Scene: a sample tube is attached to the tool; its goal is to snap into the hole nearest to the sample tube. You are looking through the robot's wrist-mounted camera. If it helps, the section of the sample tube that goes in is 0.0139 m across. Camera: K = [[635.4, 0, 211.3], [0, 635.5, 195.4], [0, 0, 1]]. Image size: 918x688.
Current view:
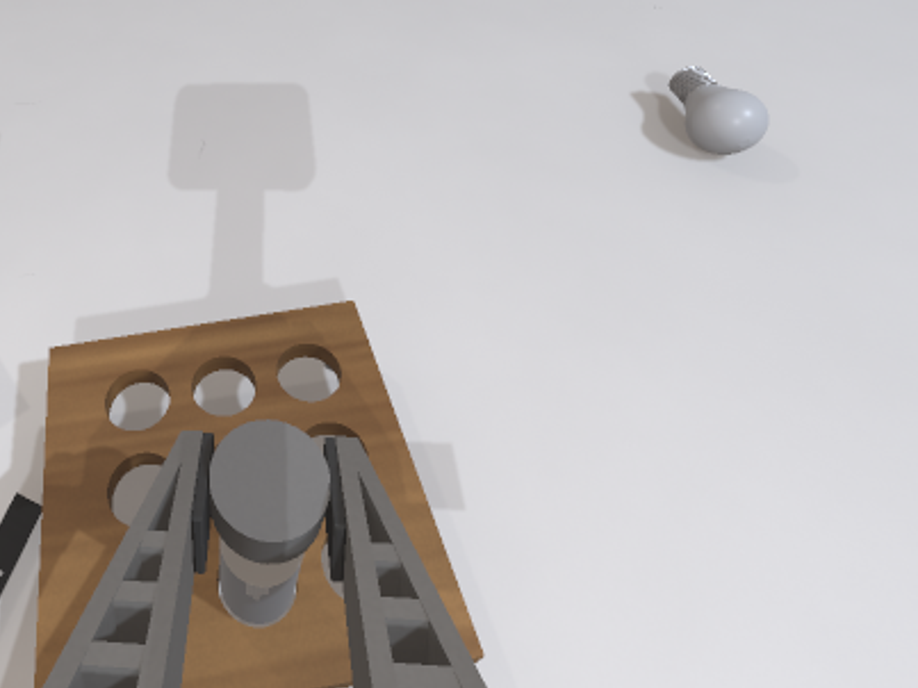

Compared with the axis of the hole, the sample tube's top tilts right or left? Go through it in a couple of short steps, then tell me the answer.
Tip at (256, 582)
30 mm back along its center line: (264, 521)
If it were straight, that would be at (254, 528)
The difference has a component of 9.6 px right
At about 6.48 px/mm, that's 9.6 / 6.48 = 1.5 mm
Its top leans asin(1.5 / 30) = 3° that way, so its tip points left
Answer: right
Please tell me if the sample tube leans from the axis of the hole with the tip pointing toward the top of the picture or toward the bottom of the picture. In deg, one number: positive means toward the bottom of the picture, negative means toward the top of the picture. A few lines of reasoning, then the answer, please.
Tip at (256, 582)
30 mm back along its center line: (264, 521)
If it were straight, that would be at (254, 528)
The difference has a component of 6.9 px toward the top of the picture
At about 6.97 px/mm, that's 6.9 / 6.97 = 1.0 mm
Its top leans asin(1.0 / 30) = 2° that way, so its tip points toward the bottom of the picture
Answer: 2
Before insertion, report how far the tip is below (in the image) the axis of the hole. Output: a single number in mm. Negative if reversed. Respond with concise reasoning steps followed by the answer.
Tip at (256, 582), hole at (257, 579)
Gap along the axis ≈ 2.6 mm
Pushed straight in, it lands at (257, 585)
Its miss has a component of 5.9 px toward the bottom of the picture
Scale that way ≈ 5.97 px/mm
Offset = 5.9 / 5.97 = 1.0 mm
Answer: 1.0
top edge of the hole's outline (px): (255, 536)
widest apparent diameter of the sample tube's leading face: 75 px
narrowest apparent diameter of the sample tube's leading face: 66 px
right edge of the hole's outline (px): (297, 579)
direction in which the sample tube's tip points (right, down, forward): [0.01, 0.73, 0.69]
